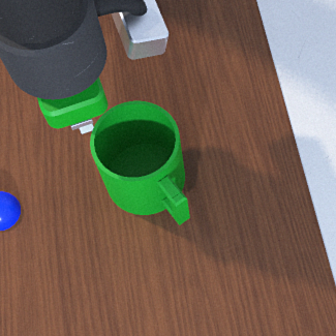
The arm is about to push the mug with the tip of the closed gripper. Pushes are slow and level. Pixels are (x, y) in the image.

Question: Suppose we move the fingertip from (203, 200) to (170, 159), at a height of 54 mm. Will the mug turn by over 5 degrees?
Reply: Yes
